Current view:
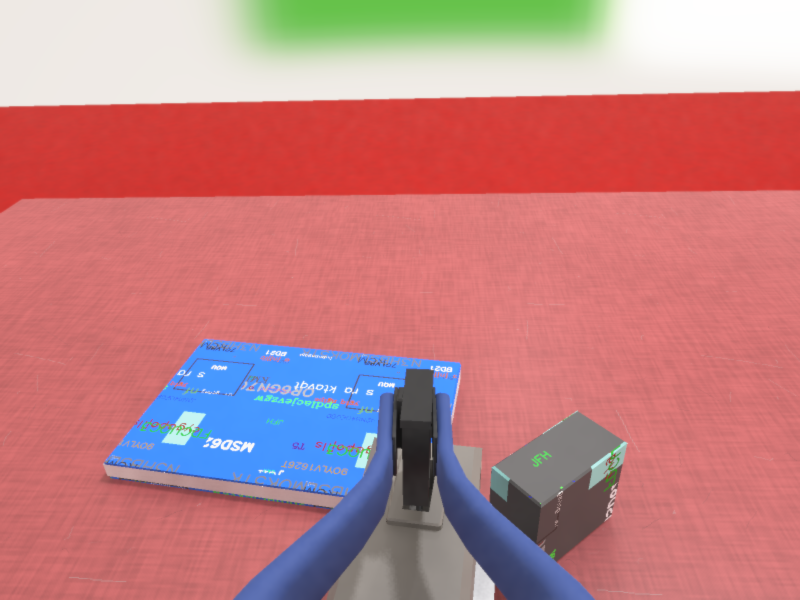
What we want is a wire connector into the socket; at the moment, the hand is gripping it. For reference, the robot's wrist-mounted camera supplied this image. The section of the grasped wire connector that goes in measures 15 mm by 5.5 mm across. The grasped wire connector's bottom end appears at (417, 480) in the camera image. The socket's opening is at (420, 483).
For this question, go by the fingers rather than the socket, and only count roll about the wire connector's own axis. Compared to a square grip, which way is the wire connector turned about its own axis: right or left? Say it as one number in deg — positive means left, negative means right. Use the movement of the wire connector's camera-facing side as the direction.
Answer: 3
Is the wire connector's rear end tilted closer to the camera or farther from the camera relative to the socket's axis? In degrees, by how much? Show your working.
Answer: Leading end at (417, 480)
20 mm back along its center line: (417, 413)
If it were straight, that would be at (415, 413)
The difference has a component of 0.2 px farther from the camera
At about 3.22 px/mm, that's 0.2 / 3.22 = 0.1 mm
Its rear end leans asin(0.1 / 20) = 0° that way
=> 0°
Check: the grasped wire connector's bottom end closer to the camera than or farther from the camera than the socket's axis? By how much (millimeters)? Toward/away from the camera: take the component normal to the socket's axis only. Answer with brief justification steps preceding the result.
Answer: Leading end at (417, 480), socket at (420, 483)
Gap along the axis ≈ 4.1 mm
Pushed straight in, it lands at (417, 492)
Its miss has a component of 8.9 px closer to the camera
Scale that way ≈ 3.36 px/mm
Offset = 8.9 / 3.36 = 2.6 mm
=> closer, 2.6 mm
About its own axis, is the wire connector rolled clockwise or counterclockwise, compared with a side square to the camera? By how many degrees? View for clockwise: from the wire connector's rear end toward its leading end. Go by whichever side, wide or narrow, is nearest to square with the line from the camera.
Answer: clockwise, 3°
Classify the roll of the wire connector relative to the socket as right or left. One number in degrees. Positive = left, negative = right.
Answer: -5
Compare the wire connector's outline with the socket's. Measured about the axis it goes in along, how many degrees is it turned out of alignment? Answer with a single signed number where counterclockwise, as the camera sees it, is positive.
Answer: +5 degrees
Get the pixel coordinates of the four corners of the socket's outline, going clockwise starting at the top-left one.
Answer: (412, 458), (437, 460), (429, 512), (402, 509)
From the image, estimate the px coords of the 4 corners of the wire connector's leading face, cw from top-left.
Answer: (407, 455), (430, 456), (428, 507), (402, 506)
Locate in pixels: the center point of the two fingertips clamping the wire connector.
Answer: (414, 406)
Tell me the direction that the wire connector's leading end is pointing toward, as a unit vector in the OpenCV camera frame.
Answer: [0.01, 0.85, 0.52]
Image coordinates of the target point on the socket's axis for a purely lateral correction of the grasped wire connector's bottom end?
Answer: (420, 471)
